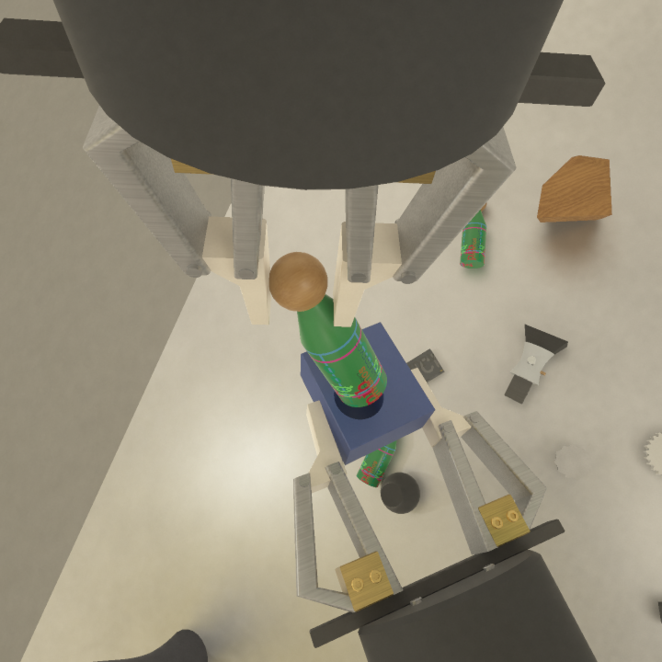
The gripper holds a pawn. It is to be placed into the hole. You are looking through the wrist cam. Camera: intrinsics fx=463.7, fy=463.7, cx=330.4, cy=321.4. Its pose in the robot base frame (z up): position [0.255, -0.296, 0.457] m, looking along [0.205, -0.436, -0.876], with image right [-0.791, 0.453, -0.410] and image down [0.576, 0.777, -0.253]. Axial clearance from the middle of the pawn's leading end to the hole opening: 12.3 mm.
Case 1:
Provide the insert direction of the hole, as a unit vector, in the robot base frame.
[0.53, 0.00, -0.85]
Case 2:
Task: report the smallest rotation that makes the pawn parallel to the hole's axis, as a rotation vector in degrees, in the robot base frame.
[-19, -18, -12]
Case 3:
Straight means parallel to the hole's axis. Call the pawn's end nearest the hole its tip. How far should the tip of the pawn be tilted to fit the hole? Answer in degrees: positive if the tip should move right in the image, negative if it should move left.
-29°
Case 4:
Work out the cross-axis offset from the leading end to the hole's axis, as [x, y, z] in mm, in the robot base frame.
[0.1, -0.1, 0.1]
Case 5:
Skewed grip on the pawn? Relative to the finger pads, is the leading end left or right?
right
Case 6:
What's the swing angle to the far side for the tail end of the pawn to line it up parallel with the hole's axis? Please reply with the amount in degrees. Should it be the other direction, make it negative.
-3
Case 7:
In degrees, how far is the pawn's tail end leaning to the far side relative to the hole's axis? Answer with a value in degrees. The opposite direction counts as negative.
3
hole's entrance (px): (358, 395)
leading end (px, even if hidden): (362, 385)
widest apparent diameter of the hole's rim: 50 px
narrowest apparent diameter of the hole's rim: 46 px
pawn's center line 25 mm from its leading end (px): (342, 352)
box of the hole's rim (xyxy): [333, 372, 383, 419]
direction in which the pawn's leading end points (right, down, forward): [0.38, 0.63, 0.67]
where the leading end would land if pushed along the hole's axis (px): (359, 395)
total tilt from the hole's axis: 29°
